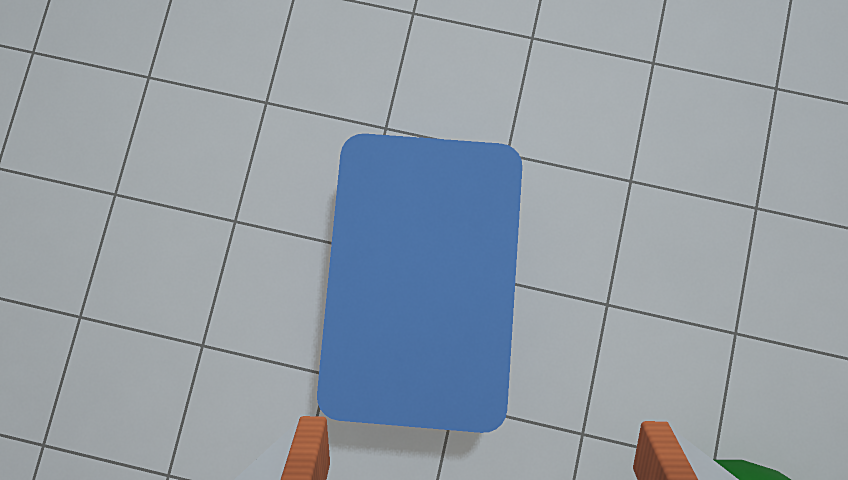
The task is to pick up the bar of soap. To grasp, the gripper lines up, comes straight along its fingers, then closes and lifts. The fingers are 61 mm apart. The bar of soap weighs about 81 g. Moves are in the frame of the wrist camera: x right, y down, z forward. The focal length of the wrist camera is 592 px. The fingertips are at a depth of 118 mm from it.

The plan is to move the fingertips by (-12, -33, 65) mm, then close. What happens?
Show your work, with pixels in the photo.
Open fingertips: (324, 263) and (521, 265)
Their height above the table: 8 mm
Way in: clear.
The fingers overlap it by 21 mm from their tips.
Width at the pads: 53 mm
Once gripped, the pads press on it head-on.
Weight: about 81 g
Center of mass: (422, 280)
The pads can hold that.
Answer: It's held firmly, and lifts cleanly.

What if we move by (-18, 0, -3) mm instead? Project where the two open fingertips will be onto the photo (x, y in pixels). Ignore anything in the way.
(234, 444) and (548, 449)

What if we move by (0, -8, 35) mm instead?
(350, 362) and (587, 366)

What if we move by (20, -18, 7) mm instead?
(430, 343) and (721, 346)
